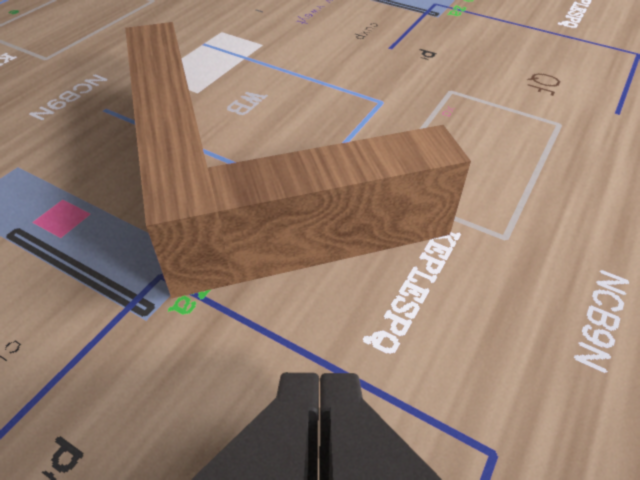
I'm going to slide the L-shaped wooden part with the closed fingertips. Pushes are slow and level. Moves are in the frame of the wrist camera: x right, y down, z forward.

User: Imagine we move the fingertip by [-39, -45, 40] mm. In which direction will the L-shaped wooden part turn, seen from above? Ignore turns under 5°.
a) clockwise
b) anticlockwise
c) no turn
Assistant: a

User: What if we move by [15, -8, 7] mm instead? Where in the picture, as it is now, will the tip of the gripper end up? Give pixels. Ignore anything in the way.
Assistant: [379, 368]

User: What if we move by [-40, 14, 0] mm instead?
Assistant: [154, 467]

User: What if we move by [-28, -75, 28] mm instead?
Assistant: [223, 124]
